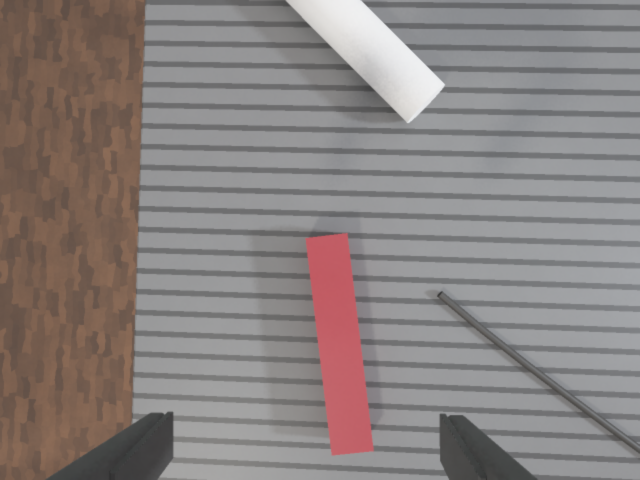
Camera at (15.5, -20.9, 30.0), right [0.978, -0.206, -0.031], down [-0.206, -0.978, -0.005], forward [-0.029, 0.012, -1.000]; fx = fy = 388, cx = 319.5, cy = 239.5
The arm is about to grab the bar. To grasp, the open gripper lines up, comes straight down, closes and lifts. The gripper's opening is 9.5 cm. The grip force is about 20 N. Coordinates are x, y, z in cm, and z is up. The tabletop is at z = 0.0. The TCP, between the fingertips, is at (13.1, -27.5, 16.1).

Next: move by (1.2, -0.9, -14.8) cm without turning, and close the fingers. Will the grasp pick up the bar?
Yes

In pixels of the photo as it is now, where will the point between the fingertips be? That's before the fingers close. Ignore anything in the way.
(337, 345)

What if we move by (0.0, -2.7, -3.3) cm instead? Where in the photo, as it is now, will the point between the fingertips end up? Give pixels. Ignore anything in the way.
(323, 459)

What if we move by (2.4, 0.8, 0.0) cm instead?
(365, 399)

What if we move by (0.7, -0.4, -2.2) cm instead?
(328, 415)

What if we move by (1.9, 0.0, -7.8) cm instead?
(349, 359)
